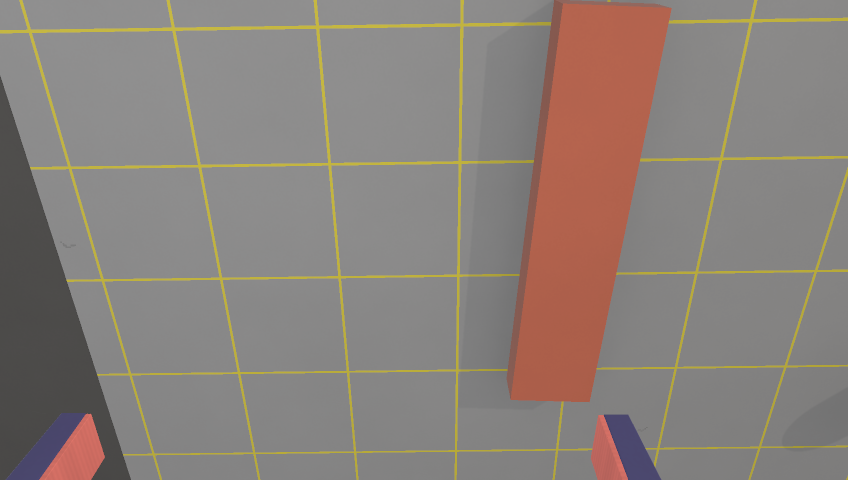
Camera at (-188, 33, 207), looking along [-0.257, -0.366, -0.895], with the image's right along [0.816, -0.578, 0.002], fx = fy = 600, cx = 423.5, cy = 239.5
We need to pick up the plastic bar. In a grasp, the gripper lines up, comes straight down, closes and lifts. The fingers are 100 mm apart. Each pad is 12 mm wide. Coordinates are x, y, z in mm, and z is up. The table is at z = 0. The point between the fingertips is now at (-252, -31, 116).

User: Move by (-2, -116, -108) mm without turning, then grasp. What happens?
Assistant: The fingers miss it, and close on air.

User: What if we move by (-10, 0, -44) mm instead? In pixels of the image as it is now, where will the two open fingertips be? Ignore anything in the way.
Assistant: (152, 332) and (521, 333)

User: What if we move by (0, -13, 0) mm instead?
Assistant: (147, 473) and (623, 474)

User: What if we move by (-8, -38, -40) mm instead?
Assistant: (249, 423) and (596, 424)

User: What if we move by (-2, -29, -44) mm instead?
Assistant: (249, 387) and (599, 388)
